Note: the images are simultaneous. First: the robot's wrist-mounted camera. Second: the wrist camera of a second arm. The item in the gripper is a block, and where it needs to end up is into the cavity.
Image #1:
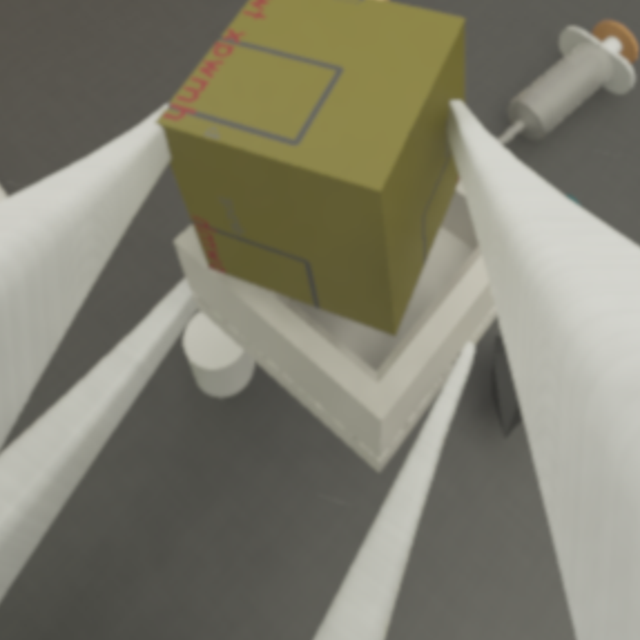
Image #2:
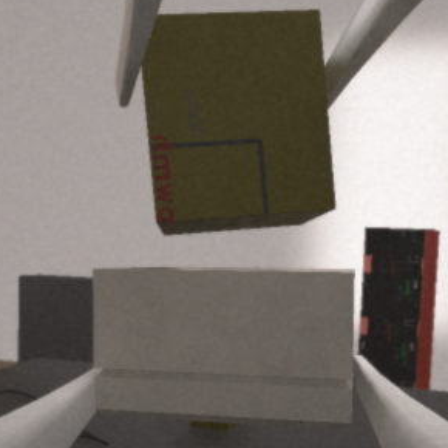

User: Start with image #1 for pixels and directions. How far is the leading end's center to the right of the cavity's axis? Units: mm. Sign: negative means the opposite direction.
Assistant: -4
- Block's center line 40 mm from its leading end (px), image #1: (317,68)
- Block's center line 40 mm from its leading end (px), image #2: (224,49)
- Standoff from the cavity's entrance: 10 mm

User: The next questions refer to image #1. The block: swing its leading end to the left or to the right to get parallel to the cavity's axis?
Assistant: Left
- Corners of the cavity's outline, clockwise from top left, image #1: (219,237), (350,113), (501,214), (376,367)
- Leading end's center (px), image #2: (239,224)
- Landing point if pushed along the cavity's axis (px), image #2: (239,269)

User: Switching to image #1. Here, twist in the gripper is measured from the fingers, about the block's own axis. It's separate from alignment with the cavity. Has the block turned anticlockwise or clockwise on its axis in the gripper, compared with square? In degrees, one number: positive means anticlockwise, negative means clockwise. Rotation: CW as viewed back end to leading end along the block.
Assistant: -23
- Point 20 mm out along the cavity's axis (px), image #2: (245,185)
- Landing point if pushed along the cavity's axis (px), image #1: (342,246)
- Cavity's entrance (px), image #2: (244,268)

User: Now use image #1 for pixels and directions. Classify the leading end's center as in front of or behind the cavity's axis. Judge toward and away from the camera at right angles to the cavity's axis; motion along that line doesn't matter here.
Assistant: In front

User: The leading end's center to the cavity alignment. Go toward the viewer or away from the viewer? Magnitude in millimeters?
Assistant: Away, 4 mm
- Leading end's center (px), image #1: (341,218)

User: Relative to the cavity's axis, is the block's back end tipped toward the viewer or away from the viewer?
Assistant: Away

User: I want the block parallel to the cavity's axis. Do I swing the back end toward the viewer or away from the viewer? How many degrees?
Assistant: Toward, 4°

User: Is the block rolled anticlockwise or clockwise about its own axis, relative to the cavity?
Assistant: Anticlockwise
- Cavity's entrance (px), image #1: (361,225)
